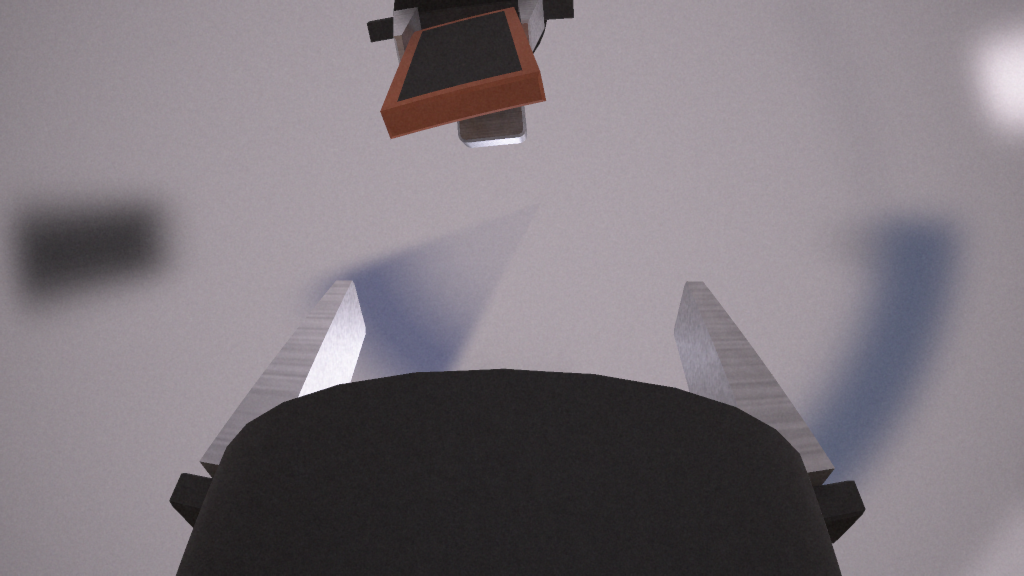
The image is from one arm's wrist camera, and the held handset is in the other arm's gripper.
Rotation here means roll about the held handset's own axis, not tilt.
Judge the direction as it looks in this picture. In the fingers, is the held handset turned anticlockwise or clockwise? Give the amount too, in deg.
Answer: 7° anticlockwise
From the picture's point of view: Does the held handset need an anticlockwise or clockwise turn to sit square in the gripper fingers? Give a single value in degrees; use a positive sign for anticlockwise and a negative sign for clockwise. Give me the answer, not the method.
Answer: -7
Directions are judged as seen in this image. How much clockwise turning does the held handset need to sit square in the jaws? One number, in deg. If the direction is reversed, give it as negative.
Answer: 7
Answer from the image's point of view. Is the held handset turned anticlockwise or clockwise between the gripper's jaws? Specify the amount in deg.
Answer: 7° anticlockwise
